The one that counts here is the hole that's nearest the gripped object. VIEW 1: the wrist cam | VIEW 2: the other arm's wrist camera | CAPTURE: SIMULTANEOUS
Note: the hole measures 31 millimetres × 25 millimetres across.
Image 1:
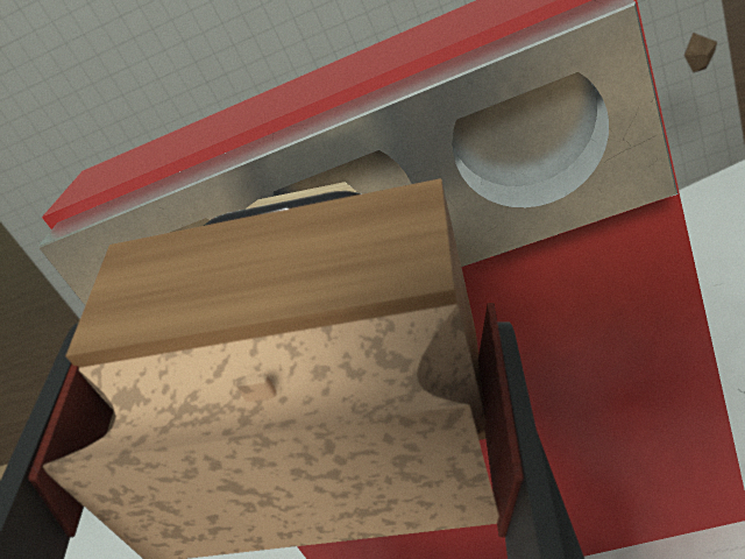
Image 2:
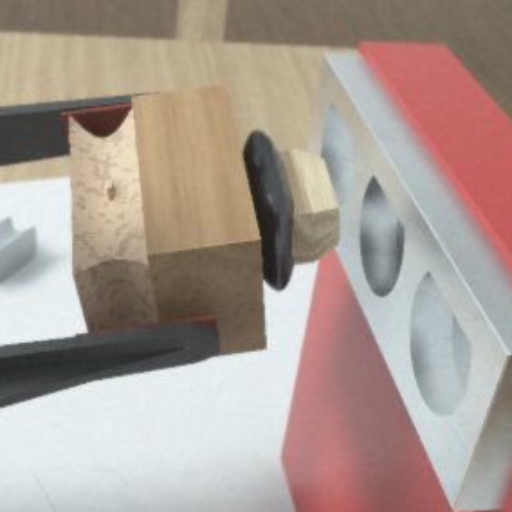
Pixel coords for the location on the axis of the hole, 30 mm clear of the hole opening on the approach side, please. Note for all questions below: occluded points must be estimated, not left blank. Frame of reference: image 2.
(260, 234)
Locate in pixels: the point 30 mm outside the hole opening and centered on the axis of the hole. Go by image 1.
(333, 287)
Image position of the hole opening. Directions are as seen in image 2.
(380, 233)
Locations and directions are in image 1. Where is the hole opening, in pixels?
(344, 208)
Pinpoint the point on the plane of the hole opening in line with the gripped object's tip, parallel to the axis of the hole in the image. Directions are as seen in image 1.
(317, 185)
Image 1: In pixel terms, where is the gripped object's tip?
(310, 214)
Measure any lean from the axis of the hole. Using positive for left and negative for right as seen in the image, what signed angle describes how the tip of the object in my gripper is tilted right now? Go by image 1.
4°
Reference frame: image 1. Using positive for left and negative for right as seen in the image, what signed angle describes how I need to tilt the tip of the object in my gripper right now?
-4°
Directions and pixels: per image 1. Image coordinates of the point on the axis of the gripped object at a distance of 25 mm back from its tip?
(301, 308)
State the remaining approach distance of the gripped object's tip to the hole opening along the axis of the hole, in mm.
13.1 mm
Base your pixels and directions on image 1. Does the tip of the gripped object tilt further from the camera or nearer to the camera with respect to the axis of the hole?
Nearer
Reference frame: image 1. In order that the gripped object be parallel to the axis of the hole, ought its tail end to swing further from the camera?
No
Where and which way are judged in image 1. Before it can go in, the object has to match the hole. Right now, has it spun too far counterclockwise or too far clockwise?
clockwise
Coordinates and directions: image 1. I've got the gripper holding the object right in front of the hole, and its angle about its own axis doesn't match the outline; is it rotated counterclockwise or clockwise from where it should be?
It's rotated 10° clockwise from where it should be.
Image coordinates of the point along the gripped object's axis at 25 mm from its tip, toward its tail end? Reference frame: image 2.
(227, 215)
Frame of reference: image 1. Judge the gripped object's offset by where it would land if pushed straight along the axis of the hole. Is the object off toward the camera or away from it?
toward
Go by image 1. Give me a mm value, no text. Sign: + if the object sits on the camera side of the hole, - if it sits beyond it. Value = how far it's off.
4.3
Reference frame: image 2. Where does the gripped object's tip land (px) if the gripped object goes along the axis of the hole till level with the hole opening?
(383, 201)
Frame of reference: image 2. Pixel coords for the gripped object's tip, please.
(330, 201)
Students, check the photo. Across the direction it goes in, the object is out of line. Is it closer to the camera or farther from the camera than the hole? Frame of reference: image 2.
Closer
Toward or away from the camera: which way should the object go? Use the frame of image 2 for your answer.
Away from the camera
